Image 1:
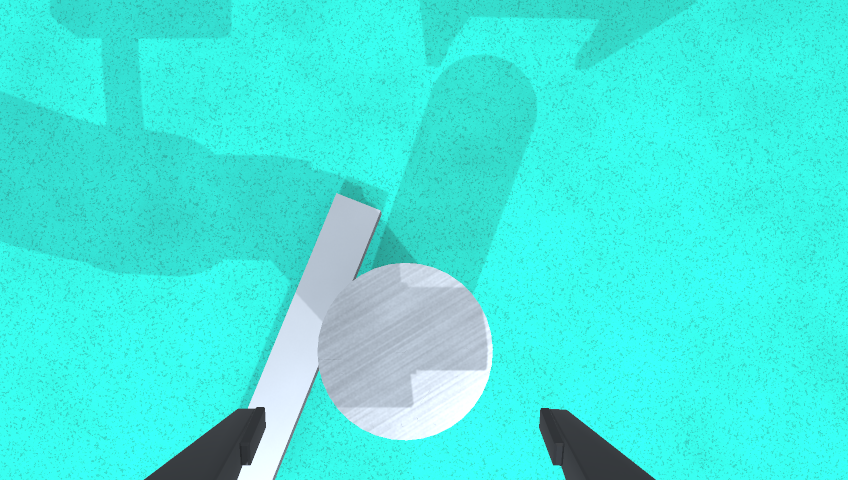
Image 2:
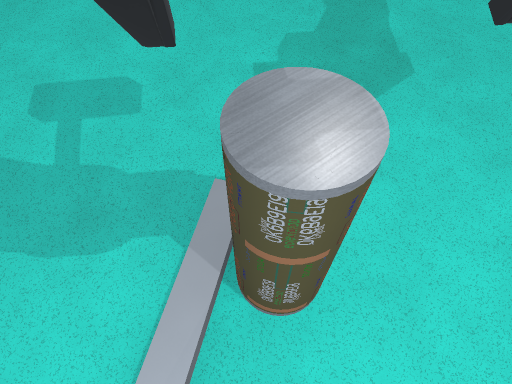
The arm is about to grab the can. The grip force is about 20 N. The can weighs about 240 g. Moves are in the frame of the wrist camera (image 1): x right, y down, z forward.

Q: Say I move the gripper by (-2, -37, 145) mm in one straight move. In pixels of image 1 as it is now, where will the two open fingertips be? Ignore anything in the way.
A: (340, 250) and (479, 251)

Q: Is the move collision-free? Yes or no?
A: No
